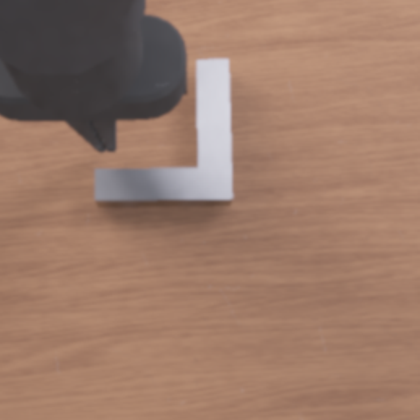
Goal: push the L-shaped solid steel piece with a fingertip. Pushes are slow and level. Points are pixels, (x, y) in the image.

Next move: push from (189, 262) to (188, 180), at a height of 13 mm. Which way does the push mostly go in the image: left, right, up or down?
up

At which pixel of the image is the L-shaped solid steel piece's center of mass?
(186, 155)

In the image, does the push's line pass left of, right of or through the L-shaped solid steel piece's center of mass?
Through it

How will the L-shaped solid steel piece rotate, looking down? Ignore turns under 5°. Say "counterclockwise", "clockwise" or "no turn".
no turn
